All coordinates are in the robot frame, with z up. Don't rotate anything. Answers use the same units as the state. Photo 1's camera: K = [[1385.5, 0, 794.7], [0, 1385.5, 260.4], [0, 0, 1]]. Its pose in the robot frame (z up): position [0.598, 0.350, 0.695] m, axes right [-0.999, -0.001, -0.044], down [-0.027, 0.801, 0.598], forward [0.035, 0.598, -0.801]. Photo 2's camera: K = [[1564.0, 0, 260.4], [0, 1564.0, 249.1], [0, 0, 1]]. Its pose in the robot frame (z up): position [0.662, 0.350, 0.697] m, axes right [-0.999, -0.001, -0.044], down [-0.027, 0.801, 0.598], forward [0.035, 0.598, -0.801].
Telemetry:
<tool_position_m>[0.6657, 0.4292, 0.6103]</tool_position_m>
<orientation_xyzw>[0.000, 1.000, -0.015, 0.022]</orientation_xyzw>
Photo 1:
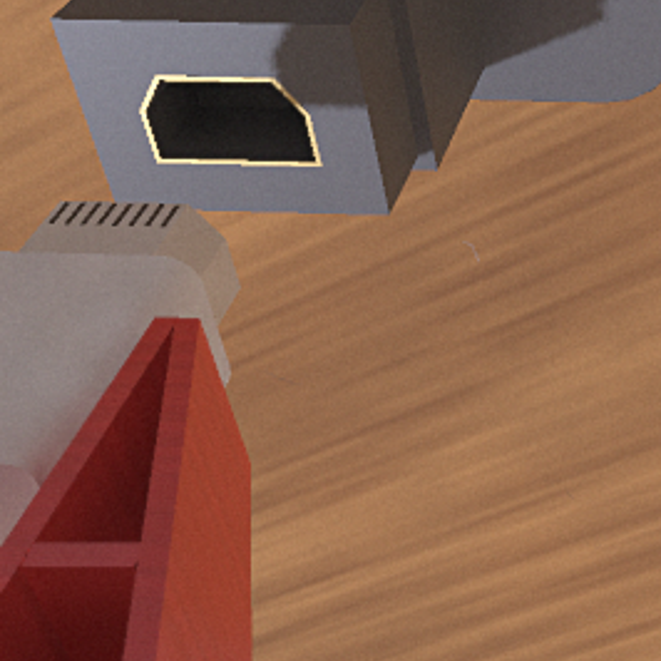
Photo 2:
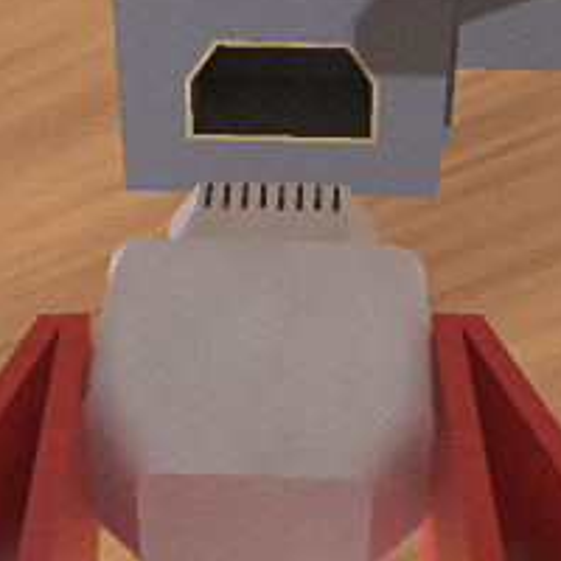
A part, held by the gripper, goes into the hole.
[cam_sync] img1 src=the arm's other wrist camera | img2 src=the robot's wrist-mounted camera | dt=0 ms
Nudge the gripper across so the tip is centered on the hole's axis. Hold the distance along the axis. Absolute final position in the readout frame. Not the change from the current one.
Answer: [0.6657, 0.4292, 0.6103]
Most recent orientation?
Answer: [0.000, 1.000, -0.015, 0.022]
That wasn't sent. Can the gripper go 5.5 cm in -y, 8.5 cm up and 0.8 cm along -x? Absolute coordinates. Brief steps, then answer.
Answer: Now at [0.6657, 0.4292, 0.6103]
Move by [-0.0080, -0.0550, 0.0850]
x: 0.6657 - 0.0080 = 0.6577
y: 0.4292 - 0.0550 = 0.3742
z: 0.6103 + 0.0850 = 0.6953
So: [0.6577, 0.3742, 0.6953]
